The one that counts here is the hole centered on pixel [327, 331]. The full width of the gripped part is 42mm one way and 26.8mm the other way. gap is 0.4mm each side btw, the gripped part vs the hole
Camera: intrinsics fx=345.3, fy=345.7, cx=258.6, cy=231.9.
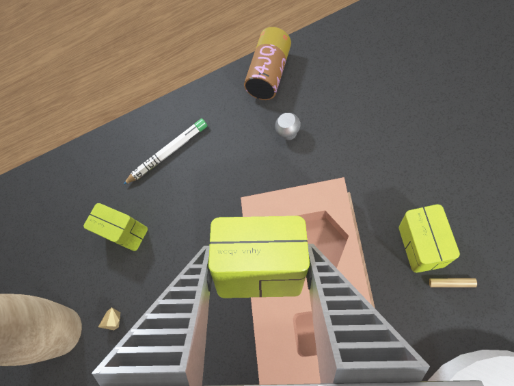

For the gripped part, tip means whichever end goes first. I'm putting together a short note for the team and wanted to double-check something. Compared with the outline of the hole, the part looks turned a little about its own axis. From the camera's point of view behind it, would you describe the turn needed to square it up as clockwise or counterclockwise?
Counterclockwise
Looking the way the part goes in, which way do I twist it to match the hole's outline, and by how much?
Counterclockwise, 4°
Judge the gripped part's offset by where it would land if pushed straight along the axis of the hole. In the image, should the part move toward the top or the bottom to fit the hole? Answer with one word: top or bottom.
bottom
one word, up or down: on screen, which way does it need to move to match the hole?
down
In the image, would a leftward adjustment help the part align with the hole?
No
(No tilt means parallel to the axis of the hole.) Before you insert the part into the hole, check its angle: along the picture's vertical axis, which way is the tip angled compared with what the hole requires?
Down
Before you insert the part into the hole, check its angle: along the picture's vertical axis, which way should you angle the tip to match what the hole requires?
Up
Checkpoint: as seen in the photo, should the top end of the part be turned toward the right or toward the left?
left
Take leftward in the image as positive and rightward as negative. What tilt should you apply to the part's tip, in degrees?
-12°
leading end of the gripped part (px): (259, 272)
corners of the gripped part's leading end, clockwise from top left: (218, 249), (298, 247), (302, 296), (216, 298)
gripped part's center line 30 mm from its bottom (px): (258, 244)
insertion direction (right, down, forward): [0.21, 0.30, 0.93]
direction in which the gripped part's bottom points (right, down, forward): [0.01, 0.49, 0.87]
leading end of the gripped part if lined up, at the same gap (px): (323, 326)
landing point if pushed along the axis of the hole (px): (279, 290)
